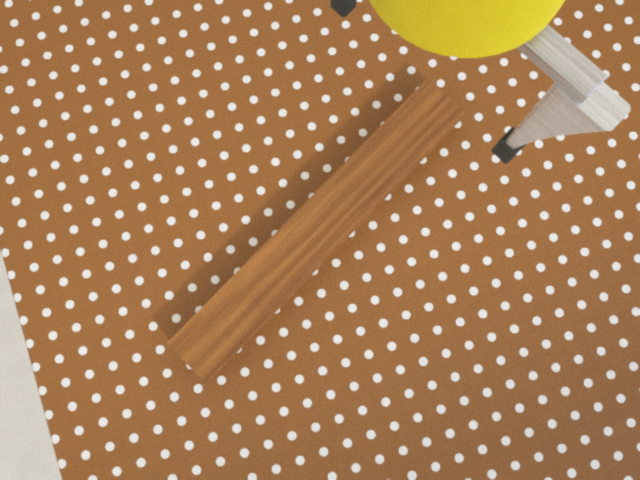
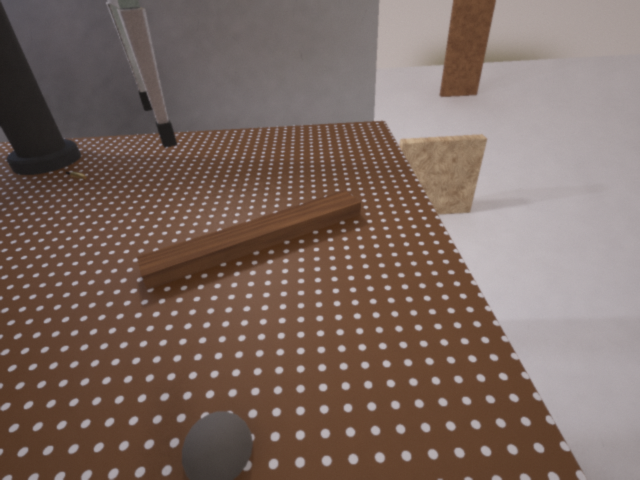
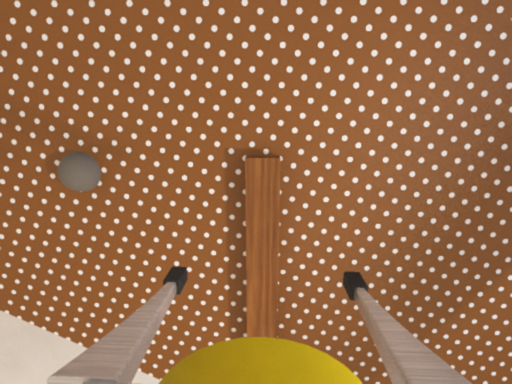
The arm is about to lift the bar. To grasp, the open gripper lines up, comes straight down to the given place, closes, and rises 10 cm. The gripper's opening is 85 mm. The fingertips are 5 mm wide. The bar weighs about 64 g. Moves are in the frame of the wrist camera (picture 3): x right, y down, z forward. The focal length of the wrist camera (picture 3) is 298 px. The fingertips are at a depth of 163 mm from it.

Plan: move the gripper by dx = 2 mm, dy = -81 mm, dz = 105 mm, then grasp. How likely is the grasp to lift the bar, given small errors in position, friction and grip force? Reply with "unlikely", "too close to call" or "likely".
too close to call

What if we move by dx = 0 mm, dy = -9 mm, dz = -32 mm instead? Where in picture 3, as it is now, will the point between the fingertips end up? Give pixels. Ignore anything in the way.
(266, 275)

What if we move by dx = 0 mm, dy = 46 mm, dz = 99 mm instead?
(261, 296)

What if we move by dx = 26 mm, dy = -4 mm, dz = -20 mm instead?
(320, 279)

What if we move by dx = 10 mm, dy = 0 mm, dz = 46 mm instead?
(276, 257)
